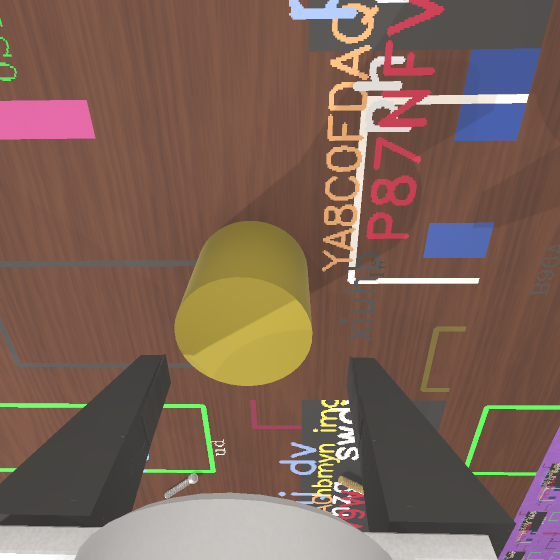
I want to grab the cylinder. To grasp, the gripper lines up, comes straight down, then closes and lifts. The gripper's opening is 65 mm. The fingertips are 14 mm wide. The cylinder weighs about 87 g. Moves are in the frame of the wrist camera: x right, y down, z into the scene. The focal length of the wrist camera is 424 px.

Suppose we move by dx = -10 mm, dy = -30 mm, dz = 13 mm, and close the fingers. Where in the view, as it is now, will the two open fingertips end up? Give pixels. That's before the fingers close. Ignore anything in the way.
(152, 286) and (317, 287)

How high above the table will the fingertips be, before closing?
30 mm

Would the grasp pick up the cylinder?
Yes.
